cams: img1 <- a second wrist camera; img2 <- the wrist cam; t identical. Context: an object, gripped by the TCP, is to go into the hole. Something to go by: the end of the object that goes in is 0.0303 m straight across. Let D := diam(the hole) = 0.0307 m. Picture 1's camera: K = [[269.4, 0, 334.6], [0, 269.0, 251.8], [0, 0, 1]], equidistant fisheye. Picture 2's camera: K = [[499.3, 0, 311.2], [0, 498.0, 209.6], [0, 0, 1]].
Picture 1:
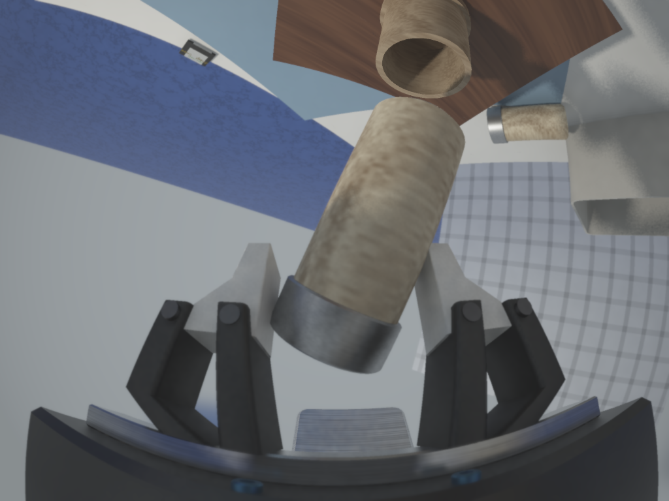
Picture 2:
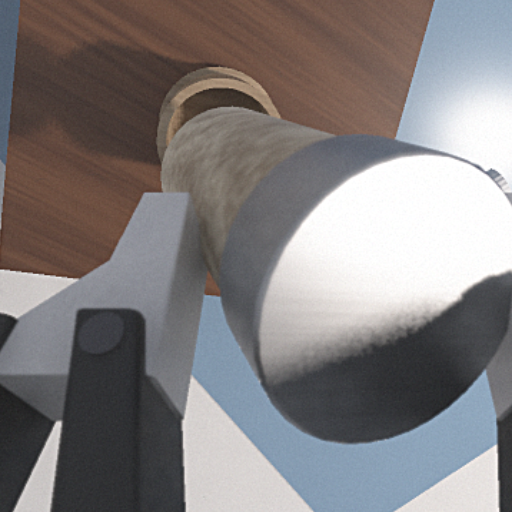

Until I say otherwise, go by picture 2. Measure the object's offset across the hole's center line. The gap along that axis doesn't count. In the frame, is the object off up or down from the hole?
down
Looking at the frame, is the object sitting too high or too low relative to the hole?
Too low
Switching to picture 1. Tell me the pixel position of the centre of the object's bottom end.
(419, 126)
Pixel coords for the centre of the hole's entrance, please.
(423, 68)
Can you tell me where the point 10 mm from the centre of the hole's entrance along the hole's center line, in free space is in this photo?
(422, 87)
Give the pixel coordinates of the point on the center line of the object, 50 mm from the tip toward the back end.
(356, 276)
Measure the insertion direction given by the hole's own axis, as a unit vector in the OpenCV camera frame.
[0.20, -0.98, 0.07]
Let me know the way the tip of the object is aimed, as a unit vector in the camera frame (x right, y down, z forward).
[0.41, -0.91, 0.06]
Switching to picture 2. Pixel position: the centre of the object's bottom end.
(228, 173)
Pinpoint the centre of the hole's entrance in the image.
(223, 143)
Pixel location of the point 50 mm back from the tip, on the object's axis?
(323, 245)
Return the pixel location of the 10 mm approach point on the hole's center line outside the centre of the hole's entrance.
(224, 150)
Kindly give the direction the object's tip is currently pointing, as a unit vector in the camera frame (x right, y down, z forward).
[-0.41, -0.27, 0.87]
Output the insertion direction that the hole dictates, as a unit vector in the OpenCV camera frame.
[-0.20, -0.30, 0.93]
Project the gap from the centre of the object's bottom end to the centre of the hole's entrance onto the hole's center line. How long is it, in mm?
28.6 mm
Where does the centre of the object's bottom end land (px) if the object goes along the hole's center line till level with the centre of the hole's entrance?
(223, 150)
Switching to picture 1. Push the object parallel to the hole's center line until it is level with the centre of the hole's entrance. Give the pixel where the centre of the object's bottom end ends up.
(424, 65)
